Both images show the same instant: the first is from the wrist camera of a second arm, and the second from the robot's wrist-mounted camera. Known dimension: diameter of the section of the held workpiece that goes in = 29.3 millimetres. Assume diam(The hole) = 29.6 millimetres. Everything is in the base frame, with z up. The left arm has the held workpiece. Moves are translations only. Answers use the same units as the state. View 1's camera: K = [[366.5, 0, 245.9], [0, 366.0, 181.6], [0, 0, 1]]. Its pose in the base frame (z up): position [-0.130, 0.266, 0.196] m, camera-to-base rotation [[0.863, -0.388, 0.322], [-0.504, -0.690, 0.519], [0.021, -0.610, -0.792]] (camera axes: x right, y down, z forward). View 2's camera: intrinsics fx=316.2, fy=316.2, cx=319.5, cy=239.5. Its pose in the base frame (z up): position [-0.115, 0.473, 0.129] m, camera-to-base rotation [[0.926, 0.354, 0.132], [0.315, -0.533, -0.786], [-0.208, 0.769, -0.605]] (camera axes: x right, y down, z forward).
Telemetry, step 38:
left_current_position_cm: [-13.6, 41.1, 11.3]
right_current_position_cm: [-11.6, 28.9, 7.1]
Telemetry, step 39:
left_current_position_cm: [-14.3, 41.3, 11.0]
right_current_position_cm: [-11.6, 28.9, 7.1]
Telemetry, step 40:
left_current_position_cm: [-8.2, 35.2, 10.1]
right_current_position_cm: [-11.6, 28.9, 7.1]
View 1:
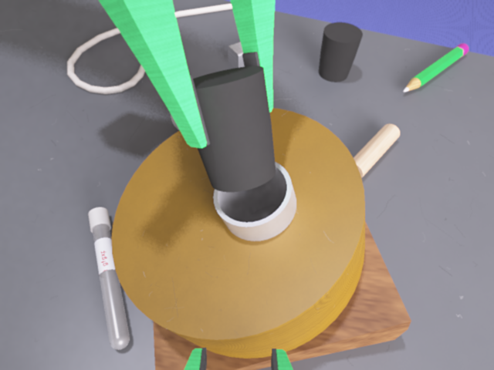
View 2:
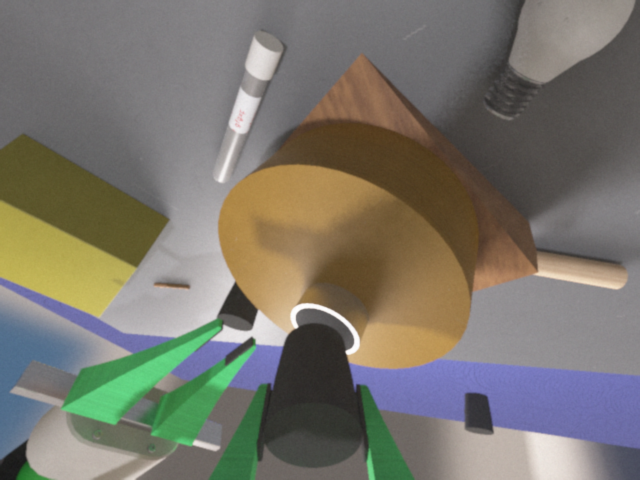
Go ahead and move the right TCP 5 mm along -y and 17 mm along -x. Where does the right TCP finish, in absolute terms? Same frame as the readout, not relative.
[-13.3, 28.4, 7.1]
